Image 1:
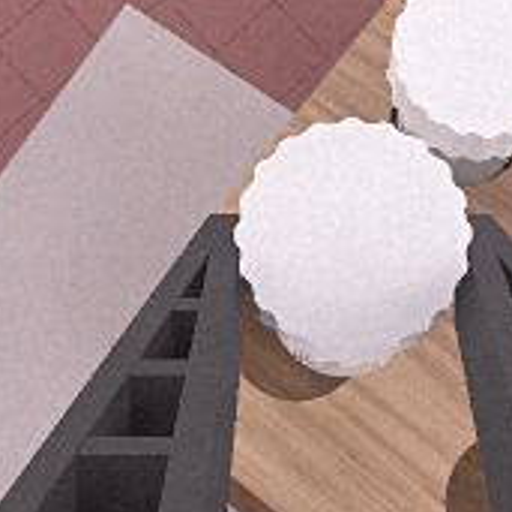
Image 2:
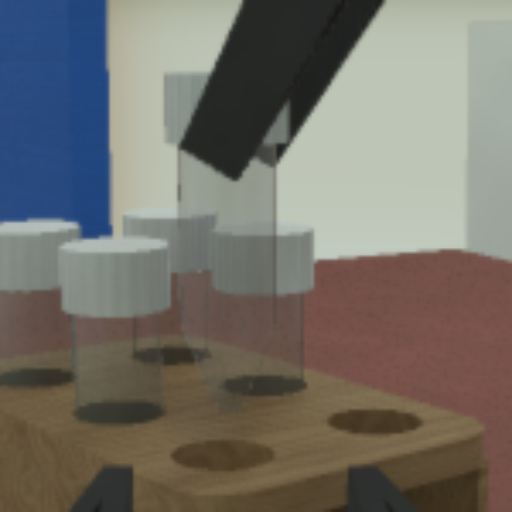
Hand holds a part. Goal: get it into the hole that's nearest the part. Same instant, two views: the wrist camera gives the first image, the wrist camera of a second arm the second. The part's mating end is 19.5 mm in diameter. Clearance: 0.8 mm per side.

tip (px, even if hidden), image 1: [341, 319]
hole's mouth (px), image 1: [297, 329]
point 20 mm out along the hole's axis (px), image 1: [295, 311]
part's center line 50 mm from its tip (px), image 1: [349, 262]
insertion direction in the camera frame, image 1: [0.00, 0.27, 0.96]
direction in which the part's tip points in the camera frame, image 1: [0.00, 0.27, 0.96]
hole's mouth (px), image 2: [223, 454]
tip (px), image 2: [229, 408]
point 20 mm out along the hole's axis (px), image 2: [222, 358]
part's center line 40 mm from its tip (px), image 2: [227, 214]
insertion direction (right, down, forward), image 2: [0.01, 0.98, 0.22]
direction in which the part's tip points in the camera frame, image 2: [0.01, 0.98, 0.22]
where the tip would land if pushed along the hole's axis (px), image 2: [229, 445]
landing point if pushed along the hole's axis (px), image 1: [340, 325]
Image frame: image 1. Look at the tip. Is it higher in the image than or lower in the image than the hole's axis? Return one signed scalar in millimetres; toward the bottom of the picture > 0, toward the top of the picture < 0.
-0.5
